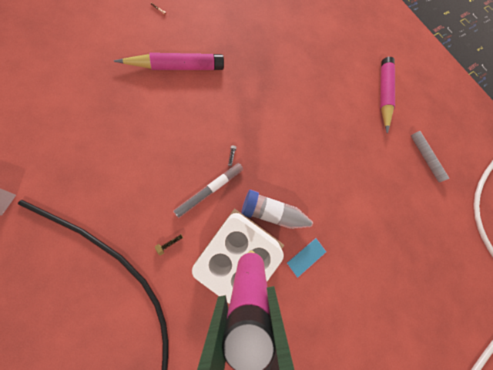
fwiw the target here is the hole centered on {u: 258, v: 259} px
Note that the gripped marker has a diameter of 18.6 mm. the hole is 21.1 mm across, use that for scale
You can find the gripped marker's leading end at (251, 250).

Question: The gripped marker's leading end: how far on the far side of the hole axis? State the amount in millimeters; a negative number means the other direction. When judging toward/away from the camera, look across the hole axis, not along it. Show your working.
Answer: Leading end at (251, 250), hole at (258, 259)
Gap along the axis ≈ 10.1 mm
Pushed straight in, it lands at (251, 247)
Its miss has a component of 11.9 px closer to the camera
Scale that way ≈ 1.13 px/mm
Offset = 11.9 / 1.13 = 10.5 mm
=> -10.5
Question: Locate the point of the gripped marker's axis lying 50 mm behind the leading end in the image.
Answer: (250, 270)
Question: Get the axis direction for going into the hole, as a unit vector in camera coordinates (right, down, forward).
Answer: [0.02, 0.00, 1.00]
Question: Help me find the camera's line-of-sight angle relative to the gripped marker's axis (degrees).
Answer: 15°
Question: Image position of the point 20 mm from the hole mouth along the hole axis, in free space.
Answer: (259, 266)
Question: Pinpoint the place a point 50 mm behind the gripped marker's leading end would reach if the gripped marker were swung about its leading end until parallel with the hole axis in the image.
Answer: (251, 270)
